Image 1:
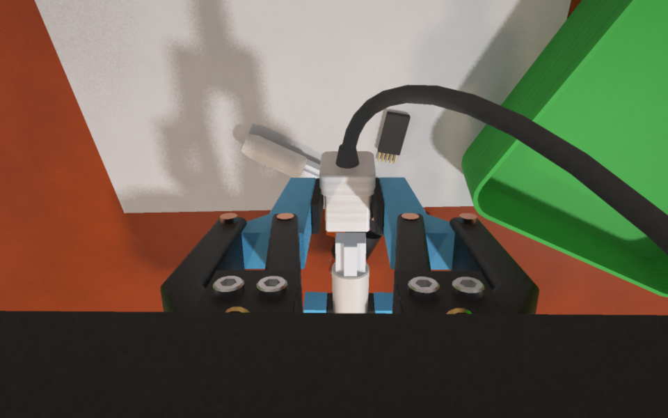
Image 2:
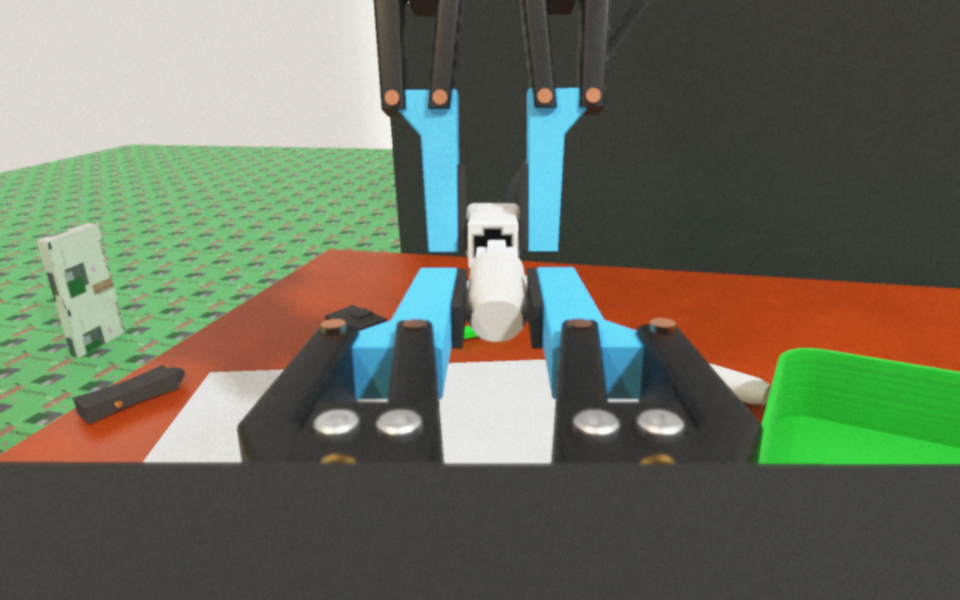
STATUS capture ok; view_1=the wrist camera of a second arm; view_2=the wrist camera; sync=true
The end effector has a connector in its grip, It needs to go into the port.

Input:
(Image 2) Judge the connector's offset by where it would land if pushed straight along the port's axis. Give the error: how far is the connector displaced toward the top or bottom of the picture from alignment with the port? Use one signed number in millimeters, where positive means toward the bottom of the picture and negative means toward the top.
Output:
+1.3 mm
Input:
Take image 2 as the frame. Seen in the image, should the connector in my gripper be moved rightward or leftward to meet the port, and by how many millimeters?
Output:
Leftward, 1.2 mm
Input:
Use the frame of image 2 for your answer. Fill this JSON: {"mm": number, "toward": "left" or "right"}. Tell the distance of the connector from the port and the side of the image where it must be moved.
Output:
{"mm": 1.2, "toward": "left"}
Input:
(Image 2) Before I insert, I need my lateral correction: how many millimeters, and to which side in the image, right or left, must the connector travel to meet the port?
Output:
1.2 mm, left
